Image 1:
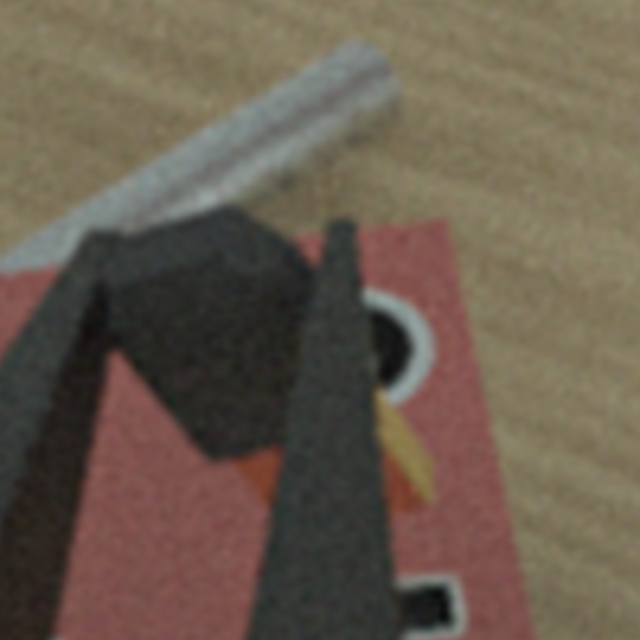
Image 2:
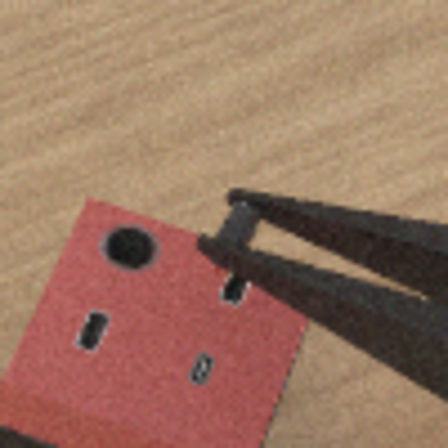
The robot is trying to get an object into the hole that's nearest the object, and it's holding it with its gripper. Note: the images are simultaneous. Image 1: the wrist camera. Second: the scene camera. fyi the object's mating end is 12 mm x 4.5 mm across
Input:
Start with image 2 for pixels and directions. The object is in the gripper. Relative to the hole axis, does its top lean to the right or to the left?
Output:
Left

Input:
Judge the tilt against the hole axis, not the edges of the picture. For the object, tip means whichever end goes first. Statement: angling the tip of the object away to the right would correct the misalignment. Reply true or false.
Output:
false

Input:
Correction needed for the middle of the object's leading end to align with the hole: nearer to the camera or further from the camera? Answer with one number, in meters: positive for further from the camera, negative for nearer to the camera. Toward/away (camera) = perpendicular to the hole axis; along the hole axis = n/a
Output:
-0.0003

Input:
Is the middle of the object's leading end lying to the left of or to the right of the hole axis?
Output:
Left

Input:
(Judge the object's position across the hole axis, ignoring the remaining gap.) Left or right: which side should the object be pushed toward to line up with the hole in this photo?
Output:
right

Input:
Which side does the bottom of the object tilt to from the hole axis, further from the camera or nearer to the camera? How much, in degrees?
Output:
22 degrees further

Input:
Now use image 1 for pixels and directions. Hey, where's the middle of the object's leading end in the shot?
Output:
(365, 504)

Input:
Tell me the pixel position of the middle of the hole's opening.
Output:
(376, 615)

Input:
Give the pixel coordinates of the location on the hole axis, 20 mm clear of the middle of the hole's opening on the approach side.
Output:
(359, 445)

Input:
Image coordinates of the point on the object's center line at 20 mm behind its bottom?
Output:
(242, 344)

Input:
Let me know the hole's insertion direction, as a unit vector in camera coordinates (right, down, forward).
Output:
[0.04, 0.76, 0.65]

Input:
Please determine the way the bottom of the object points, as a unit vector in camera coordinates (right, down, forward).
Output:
[0.42, 0.67, 0.61]

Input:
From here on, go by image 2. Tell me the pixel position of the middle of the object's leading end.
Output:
(232, 258)

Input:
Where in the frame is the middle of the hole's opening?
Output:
(236, 284)

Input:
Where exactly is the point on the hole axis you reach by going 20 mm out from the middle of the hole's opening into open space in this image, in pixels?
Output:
(250, 239)

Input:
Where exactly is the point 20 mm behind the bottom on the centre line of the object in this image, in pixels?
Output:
(234, 236)

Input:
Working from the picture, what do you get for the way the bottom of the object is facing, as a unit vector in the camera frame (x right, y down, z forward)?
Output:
[0.17, 0.22, 0.96]

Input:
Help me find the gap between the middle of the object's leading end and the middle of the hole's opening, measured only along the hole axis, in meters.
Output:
0.0100

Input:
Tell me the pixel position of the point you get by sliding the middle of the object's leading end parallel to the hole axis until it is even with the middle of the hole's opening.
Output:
(226, 280)

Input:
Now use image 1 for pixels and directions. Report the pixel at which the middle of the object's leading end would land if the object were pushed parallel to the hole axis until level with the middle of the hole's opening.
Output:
(373, 586)
